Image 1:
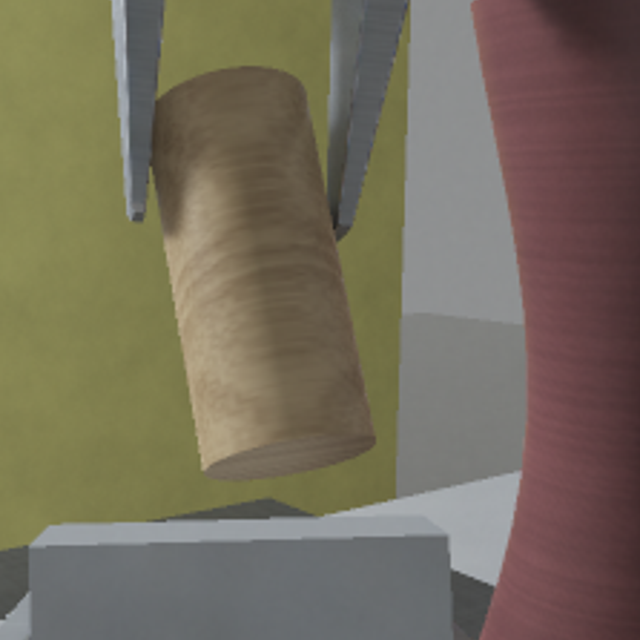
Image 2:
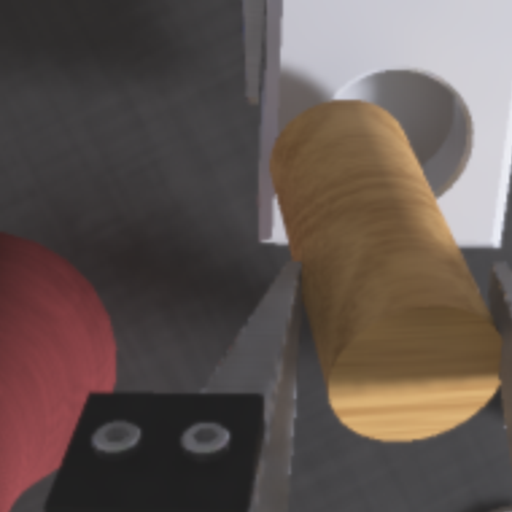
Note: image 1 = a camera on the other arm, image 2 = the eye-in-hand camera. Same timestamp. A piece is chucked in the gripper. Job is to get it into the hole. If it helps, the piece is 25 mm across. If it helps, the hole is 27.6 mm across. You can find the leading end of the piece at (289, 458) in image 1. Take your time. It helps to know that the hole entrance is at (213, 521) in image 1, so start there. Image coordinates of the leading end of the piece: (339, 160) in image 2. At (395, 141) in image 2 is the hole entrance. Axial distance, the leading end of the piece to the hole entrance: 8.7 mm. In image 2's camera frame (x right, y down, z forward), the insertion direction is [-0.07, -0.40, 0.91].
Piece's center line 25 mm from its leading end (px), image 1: (259, 295)
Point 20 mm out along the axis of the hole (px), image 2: (410, 186)
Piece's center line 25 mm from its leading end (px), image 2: (369, 244)
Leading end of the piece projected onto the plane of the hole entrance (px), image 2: (335, 141)
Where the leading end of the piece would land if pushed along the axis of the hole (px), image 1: (291, 519)
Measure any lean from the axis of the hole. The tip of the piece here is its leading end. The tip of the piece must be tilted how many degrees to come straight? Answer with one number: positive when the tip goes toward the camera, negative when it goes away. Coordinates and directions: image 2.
-11°
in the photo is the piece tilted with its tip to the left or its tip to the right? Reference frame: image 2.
left
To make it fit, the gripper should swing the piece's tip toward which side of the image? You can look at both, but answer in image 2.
Right
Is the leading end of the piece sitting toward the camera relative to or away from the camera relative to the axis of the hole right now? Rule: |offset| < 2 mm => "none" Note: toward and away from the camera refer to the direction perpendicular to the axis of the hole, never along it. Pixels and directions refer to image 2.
Toward
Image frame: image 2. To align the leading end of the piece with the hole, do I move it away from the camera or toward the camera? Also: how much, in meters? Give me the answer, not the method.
Away, 0.0033 m
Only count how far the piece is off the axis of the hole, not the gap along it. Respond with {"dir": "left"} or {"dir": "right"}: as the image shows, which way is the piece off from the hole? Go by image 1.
{"dir": "right"}
